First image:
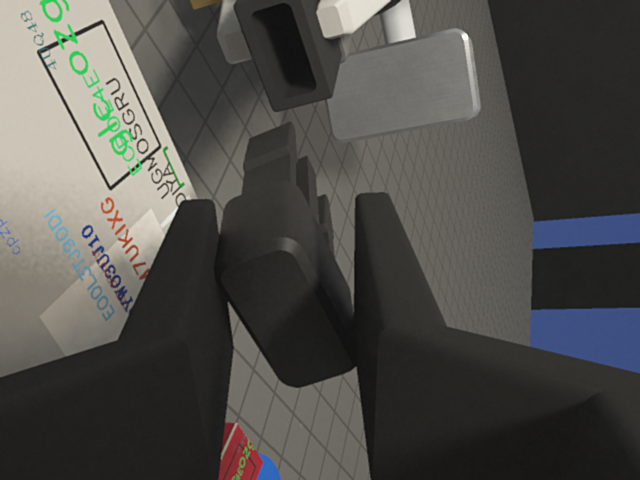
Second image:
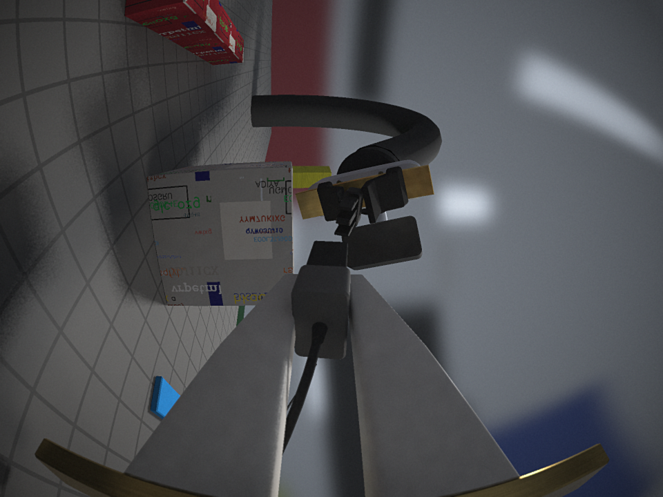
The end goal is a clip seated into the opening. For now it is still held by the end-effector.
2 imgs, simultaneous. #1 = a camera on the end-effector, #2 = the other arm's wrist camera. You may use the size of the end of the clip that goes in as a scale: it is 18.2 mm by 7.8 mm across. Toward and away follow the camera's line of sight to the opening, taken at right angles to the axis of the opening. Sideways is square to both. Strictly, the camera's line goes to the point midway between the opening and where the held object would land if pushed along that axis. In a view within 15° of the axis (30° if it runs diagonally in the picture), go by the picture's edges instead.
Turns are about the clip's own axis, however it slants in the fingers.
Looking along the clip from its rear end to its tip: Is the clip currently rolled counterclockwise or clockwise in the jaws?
counterclockwise
